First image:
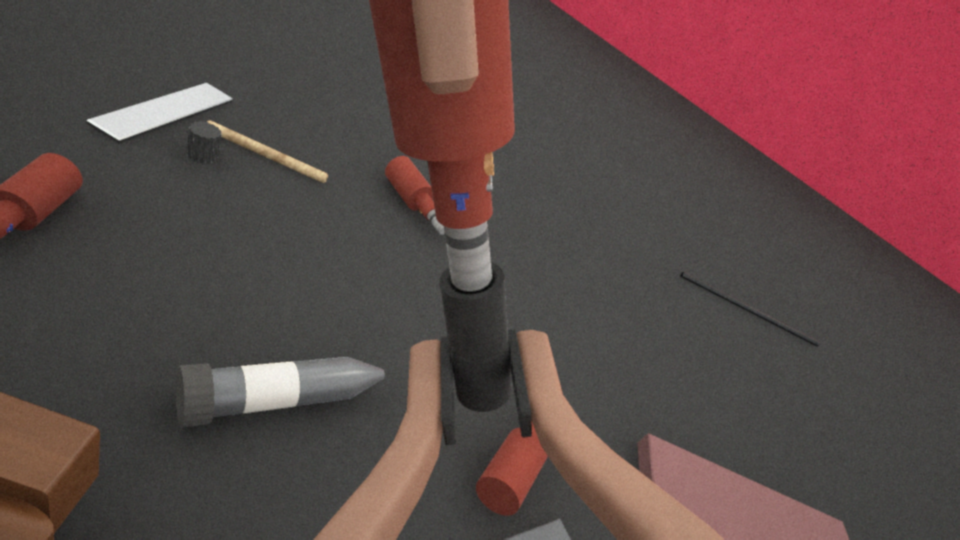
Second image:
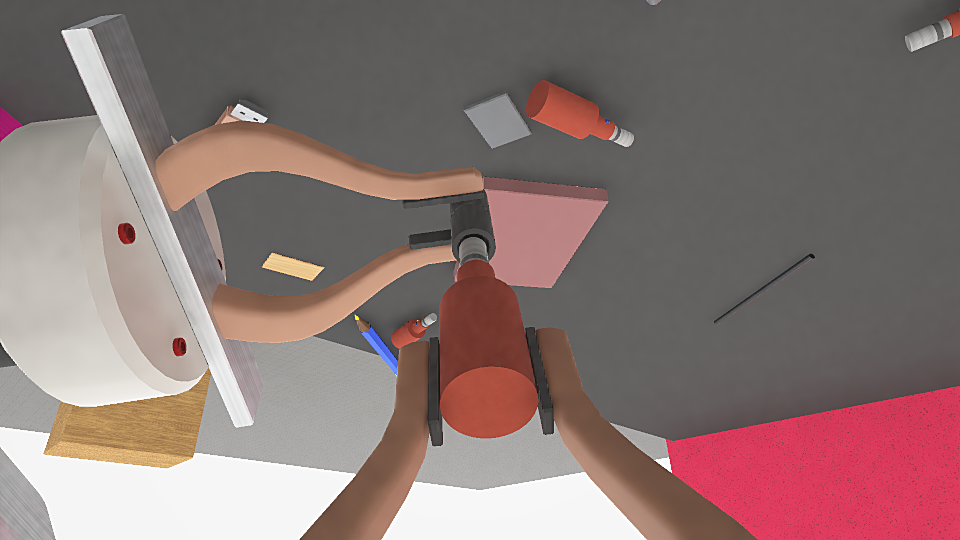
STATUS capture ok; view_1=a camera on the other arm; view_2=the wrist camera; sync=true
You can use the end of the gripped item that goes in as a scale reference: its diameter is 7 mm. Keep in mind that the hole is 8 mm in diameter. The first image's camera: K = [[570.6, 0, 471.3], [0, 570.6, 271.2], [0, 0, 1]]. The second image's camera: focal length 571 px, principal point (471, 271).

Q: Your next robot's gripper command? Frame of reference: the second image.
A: It's lined up and straight, so push it straight in.
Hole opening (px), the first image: (471, 278)
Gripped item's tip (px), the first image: (471, 278)
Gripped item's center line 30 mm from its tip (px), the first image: (452, 111)
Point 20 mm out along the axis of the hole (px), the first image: (460, 175)
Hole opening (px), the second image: (473, 248)
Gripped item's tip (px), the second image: (472, 248)
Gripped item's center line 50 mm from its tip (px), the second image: (487, 384)
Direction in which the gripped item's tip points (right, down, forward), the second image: [-0.05, -0.53, 0.85]
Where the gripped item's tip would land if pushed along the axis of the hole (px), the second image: (472, 248)
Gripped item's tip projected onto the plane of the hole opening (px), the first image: (471, 279)
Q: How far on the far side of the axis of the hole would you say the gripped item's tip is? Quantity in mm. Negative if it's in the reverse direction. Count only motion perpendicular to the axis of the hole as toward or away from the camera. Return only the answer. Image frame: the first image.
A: -0.3
